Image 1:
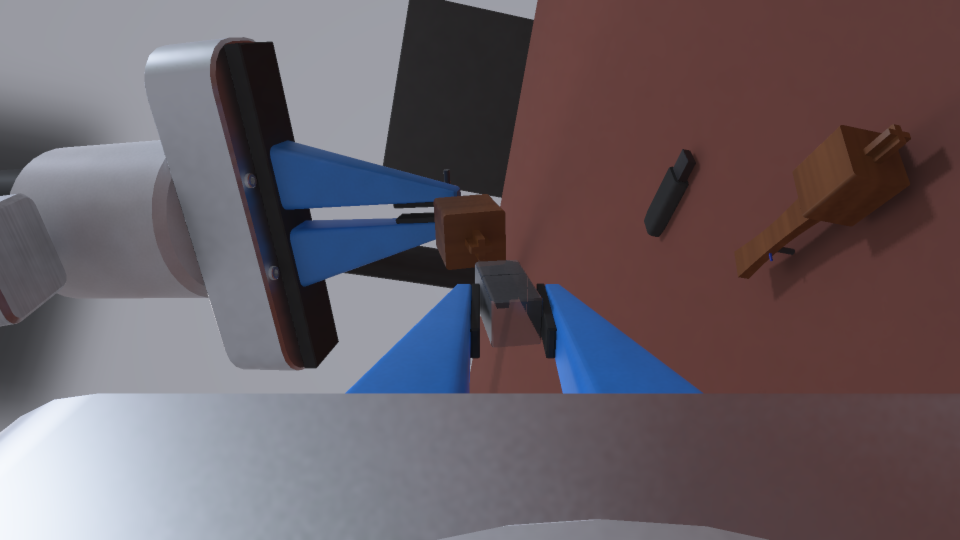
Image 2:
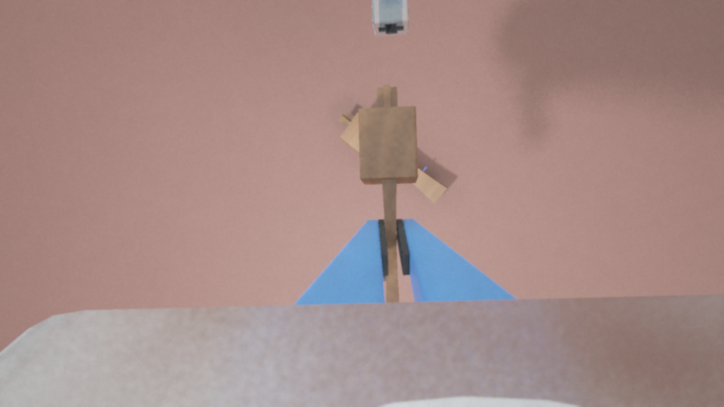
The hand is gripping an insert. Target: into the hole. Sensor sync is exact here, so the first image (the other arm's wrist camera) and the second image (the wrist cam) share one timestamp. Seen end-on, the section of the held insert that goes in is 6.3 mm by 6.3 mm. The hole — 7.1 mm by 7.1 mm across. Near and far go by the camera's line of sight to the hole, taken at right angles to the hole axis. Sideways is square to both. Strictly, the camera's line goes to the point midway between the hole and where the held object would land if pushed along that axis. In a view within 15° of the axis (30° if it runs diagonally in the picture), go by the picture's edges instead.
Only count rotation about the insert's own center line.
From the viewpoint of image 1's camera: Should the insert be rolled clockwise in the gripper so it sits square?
no
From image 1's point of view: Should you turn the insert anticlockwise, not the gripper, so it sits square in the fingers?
yes
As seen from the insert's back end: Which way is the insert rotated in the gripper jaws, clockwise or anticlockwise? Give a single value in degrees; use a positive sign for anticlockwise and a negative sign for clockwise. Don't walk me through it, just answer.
4
